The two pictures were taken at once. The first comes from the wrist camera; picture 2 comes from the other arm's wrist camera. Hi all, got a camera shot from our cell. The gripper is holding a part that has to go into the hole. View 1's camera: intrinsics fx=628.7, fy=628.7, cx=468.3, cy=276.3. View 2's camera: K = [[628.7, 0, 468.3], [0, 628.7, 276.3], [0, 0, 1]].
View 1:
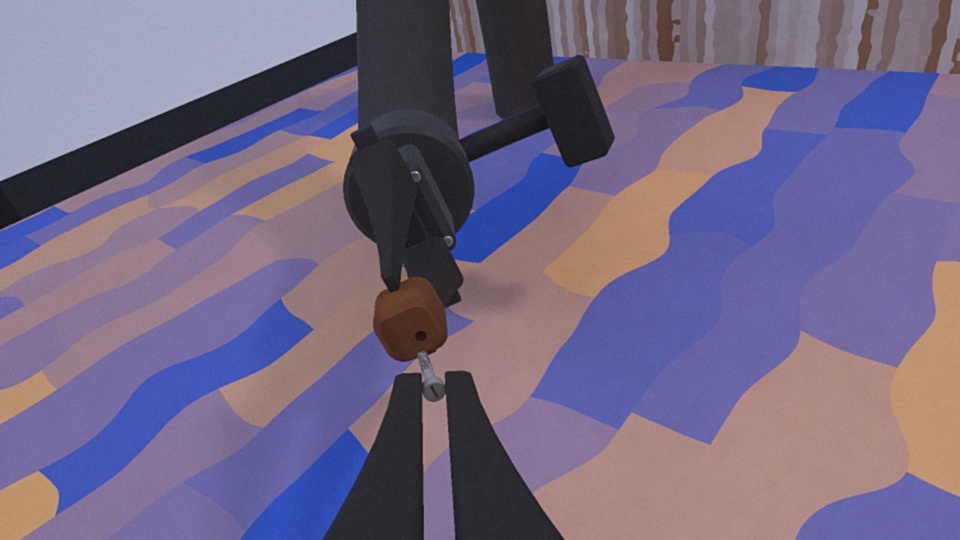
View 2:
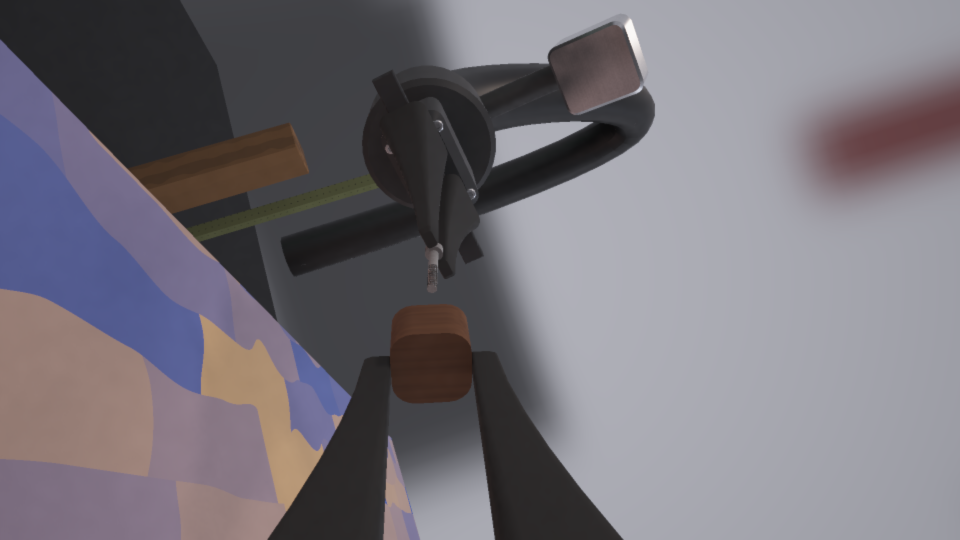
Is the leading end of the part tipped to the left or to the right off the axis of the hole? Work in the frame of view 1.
Left
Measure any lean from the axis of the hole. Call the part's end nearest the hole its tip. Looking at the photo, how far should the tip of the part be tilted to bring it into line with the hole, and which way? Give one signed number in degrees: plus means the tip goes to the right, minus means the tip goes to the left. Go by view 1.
7°
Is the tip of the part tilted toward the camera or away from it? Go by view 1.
away
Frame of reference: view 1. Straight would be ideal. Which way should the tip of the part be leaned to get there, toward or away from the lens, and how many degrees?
Toward the lens, 7°
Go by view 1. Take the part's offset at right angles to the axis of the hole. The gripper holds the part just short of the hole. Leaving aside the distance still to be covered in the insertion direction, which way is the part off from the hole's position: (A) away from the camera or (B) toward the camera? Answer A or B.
B
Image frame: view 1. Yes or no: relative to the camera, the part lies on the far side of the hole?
No
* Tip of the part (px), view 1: [422, 356]
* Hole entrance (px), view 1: [421, 336]
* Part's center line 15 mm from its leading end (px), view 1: [430, 380]
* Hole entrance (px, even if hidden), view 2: [421, 326]
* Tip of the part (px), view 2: [431, 289]
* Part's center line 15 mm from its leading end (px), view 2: [433, 260]
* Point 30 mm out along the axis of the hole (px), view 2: [420, 277]
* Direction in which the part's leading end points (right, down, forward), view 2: [0.02, 0.58, -0.82]
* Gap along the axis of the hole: 18.0 mm
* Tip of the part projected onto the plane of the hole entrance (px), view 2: [433, 319]
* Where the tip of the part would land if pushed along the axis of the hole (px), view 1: [421, 325]
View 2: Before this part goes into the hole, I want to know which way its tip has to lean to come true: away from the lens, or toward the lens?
Toward the lens
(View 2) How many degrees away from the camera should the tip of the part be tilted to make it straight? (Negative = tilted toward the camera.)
-9°
